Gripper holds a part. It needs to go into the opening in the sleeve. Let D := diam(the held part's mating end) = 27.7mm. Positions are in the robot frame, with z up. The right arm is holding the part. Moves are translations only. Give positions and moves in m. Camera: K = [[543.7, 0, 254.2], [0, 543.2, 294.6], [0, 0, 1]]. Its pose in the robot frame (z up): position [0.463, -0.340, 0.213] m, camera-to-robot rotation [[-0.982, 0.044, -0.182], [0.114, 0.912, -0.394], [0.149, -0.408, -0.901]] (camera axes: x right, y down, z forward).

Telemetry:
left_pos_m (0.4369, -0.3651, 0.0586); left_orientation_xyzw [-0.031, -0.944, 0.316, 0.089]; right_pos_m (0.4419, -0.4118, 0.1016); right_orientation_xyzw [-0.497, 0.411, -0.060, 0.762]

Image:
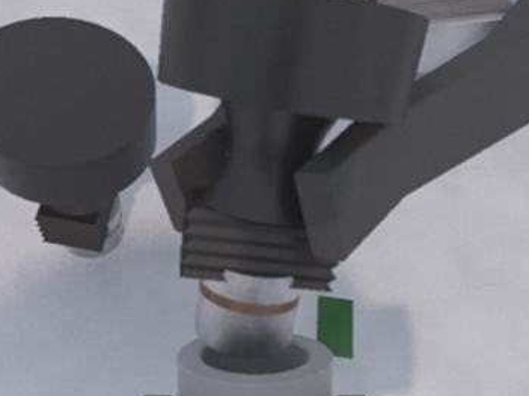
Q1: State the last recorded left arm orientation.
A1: [-0.031, -0.944, 0.316, 0.089]
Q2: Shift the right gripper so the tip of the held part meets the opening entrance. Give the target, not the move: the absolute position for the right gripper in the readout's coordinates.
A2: (0.4396, -0.4047, 0.1055)
